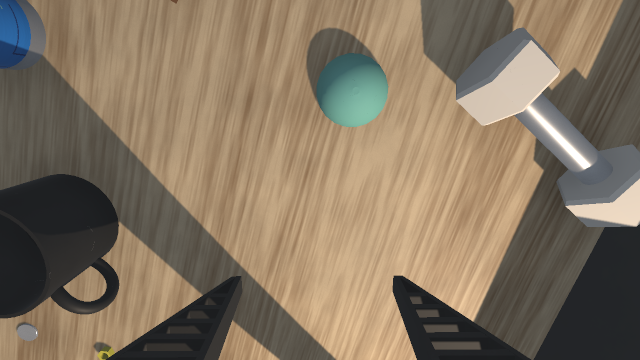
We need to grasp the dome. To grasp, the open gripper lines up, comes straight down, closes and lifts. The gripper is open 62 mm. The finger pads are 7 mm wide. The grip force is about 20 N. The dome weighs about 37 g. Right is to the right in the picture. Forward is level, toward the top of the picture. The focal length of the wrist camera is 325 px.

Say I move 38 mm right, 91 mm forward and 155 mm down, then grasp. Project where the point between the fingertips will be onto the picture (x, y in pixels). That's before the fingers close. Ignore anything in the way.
(364, 73)

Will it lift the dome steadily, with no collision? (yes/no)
no
